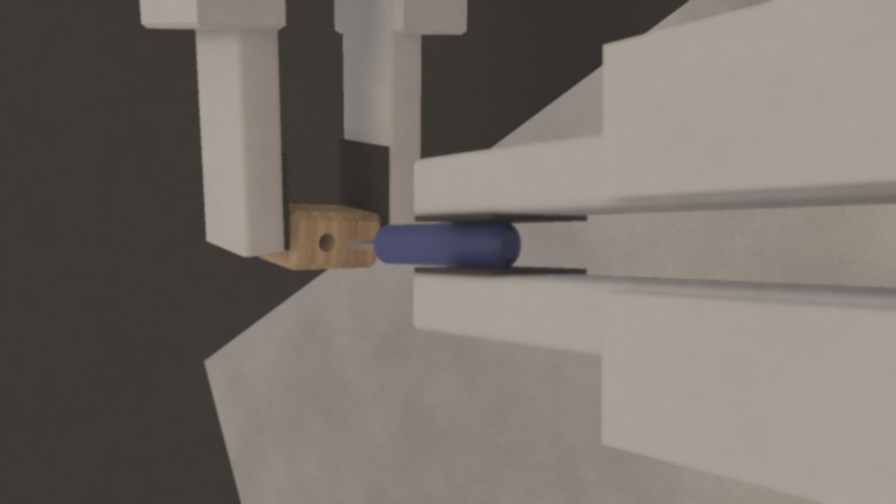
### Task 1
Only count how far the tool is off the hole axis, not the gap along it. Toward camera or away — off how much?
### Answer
1.6 mm toward the camera.
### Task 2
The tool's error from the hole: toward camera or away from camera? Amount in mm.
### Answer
Toward camera, 1.6 mm.
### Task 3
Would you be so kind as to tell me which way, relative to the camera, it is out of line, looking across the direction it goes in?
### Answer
Toward the camera
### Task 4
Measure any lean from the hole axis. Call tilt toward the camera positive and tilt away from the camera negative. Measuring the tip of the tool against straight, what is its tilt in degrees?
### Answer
-7°
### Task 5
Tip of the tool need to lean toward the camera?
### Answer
Yes
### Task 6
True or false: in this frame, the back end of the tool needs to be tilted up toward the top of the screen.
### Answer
False
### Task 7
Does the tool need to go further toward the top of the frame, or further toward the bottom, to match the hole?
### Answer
Further toward the bottom
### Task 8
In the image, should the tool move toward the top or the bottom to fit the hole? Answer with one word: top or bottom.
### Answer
bottom
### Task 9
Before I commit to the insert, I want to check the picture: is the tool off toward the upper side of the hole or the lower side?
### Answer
It's off toward the upper side in the picture.
